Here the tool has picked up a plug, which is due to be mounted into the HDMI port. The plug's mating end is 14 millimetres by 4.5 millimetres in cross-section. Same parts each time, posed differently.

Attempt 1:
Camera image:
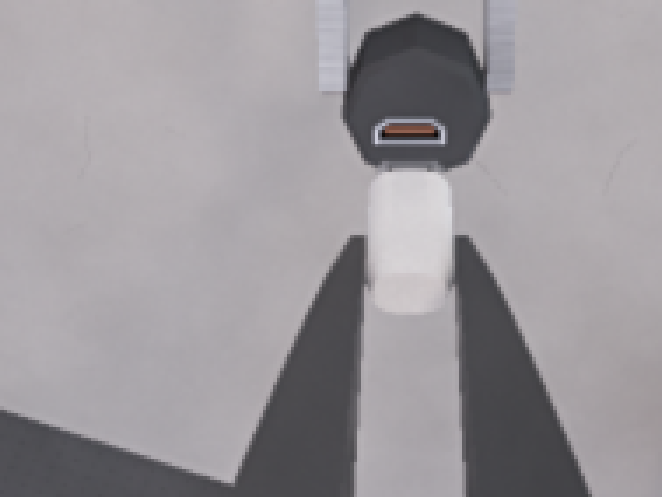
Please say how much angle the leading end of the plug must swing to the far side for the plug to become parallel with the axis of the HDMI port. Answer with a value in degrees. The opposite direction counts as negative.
0
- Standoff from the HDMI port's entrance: 16.7 mm

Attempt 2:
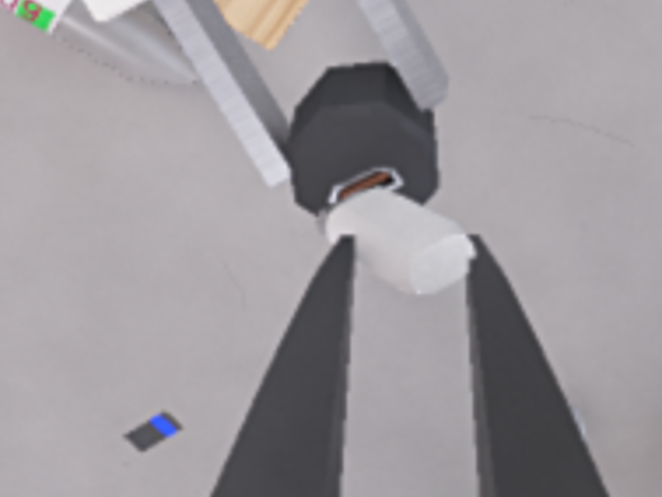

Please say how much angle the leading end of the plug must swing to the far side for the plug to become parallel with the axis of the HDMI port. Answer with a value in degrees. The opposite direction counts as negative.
-20
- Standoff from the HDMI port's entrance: 5.0 mm

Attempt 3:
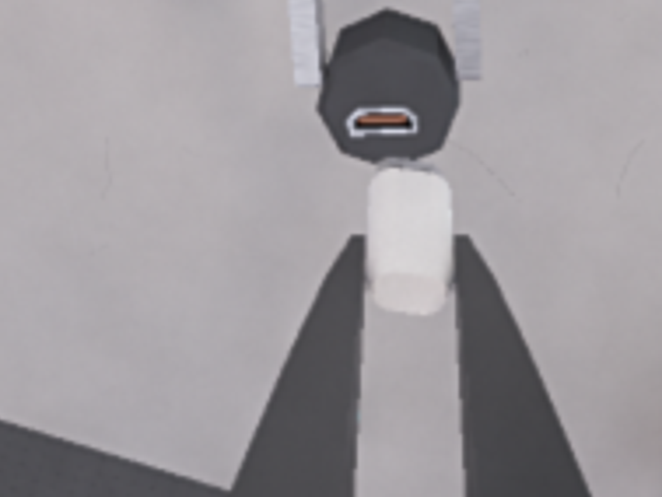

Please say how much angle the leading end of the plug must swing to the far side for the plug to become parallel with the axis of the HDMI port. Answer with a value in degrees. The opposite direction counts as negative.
2
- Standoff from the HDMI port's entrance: 25.6 mm

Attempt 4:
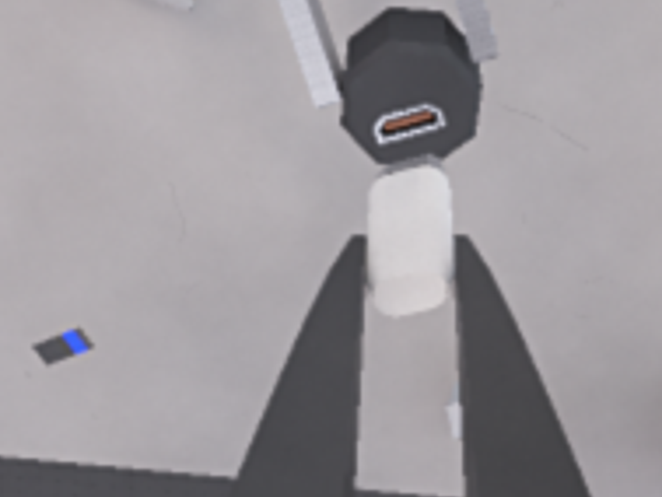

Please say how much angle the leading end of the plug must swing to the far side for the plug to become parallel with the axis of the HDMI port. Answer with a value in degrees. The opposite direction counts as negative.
0
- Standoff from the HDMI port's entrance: 20.9 mm
